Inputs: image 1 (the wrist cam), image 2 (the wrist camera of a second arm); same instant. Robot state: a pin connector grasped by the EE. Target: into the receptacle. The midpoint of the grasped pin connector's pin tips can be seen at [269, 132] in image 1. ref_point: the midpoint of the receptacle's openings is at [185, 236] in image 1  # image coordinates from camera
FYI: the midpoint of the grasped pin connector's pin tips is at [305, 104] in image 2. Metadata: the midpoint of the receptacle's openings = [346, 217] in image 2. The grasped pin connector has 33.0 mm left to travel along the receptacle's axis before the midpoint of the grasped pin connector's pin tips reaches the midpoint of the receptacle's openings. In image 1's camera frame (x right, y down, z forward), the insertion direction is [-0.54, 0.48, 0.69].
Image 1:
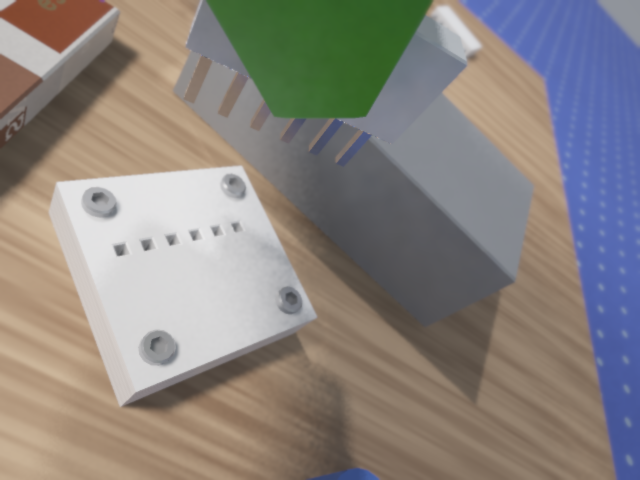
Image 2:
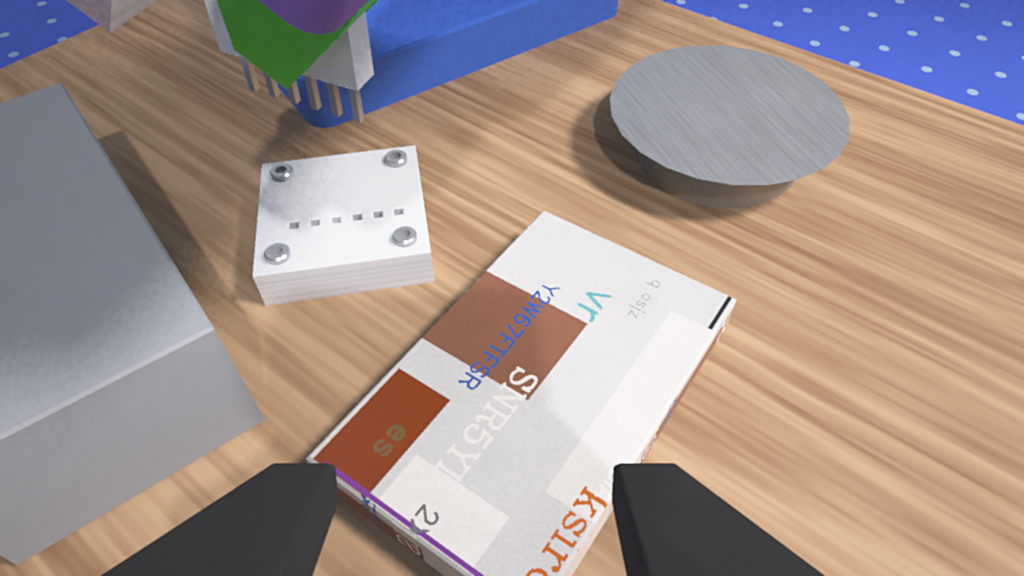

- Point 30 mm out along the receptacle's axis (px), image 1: [250, 144]
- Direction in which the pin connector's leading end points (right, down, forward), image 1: [-0.50, 0.49, 0.72]
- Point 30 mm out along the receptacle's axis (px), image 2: [318, 115]
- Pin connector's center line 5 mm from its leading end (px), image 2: [301, 83]
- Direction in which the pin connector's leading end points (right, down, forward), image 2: [-0.03, 0.64, 0.77]
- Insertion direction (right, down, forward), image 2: [0.01, 0.65, 0.76]
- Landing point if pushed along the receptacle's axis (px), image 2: [337, 218]
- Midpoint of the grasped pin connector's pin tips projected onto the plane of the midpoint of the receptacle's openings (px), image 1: [194, 235]
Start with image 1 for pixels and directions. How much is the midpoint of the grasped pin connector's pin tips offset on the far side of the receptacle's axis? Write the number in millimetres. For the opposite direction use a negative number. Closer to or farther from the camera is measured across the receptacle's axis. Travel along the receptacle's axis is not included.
2
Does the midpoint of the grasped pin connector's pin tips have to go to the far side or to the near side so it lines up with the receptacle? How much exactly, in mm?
Near side, 2 mm
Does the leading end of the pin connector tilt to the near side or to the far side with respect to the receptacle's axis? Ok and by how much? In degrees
Far side, 1°
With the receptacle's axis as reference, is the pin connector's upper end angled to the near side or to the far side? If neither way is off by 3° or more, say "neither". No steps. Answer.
neither
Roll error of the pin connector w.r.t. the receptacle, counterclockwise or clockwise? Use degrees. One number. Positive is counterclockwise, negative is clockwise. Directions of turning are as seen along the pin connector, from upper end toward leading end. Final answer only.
-33
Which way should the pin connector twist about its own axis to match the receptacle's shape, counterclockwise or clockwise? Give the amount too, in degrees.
Counterclockwise, 33°
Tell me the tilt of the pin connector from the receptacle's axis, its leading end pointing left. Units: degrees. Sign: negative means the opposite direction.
-2
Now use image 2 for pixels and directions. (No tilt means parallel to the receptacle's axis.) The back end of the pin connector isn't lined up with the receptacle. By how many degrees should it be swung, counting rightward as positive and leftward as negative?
-2°
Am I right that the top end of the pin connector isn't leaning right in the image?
No
